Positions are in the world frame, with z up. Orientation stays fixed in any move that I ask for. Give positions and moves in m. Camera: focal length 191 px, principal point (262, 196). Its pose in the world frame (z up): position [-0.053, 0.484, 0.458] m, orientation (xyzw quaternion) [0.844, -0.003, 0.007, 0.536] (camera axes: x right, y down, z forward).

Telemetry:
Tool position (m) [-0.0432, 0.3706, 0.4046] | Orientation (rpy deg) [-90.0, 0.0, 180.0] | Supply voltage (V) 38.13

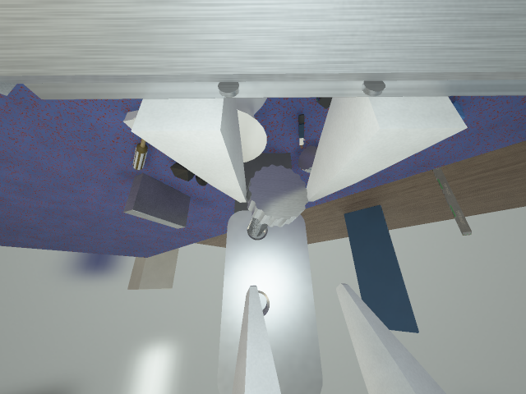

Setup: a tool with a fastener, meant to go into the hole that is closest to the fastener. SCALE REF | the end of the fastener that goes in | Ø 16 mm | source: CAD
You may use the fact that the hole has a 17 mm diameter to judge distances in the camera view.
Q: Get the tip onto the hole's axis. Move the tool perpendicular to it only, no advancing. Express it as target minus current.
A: [0.0023, 0.0000, 0.0000]
